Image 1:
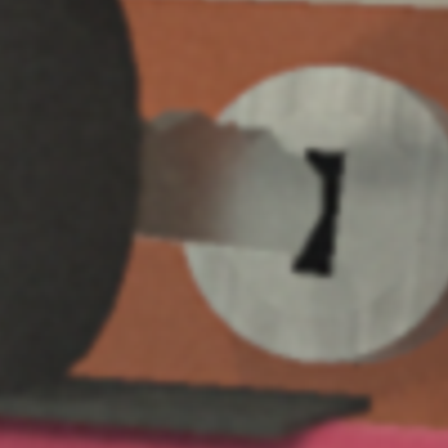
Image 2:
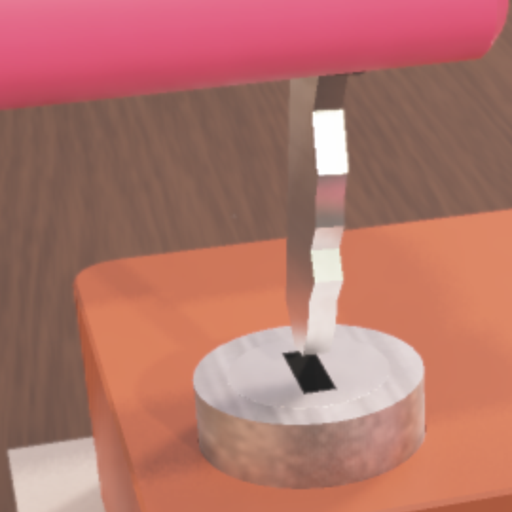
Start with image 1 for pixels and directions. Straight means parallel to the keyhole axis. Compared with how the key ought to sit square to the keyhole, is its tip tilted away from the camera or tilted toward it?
Toward it
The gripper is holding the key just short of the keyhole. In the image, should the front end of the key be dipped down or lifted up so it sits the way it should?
down
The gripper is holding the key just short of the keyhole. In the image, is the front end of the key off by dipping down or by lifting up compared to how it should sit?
up
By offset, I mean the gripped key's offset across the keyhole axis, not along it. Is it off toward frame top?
Yes
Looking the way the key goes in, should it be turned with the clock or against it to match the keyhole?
With it
